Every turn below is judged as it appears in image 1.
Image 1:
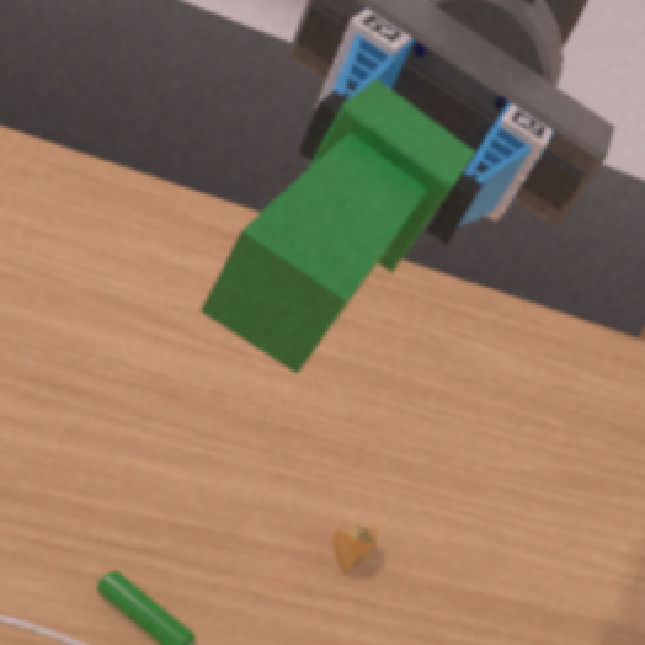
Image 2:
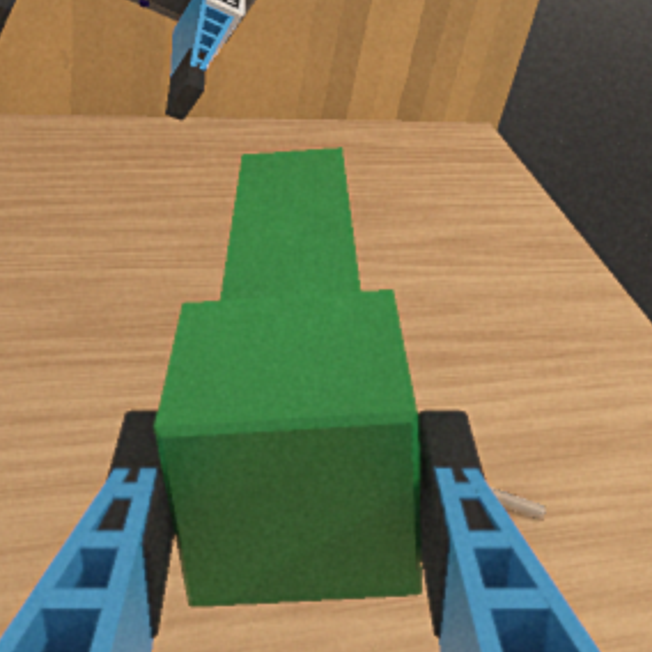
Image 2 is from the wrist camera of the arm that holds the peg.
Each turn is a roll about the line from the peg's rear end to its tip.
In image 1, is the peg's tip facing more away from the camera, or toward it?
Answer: toward
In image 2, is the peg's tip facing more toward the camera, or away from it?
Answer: away
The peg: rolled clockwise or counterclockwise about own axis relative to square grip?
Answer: clockwise
